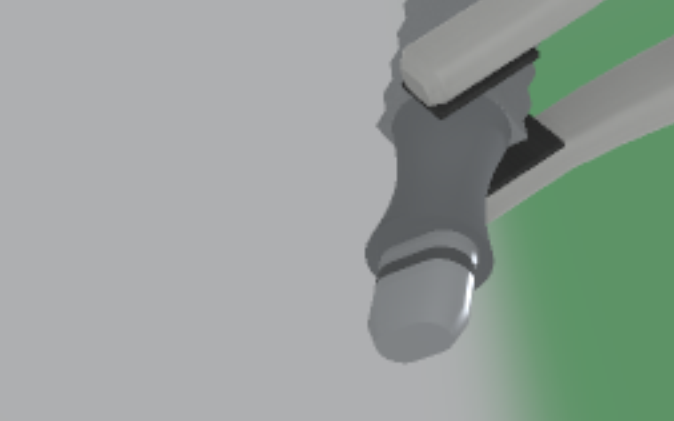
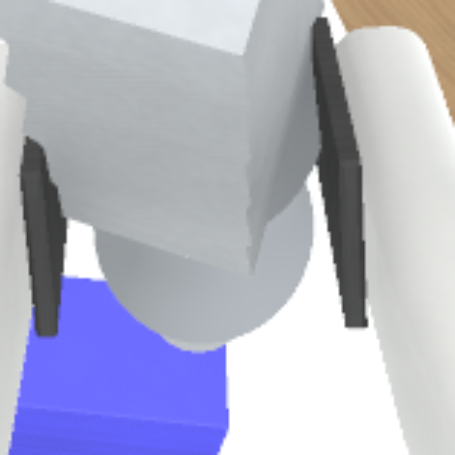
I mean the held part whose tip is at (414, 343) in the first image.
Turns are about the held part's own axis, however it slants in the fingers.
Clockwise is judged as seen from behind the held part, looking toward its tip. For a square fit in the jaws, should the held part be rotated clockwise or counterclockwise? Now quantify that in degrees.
counterclockwise, 20°
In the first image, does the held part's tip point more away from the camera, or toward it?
toward
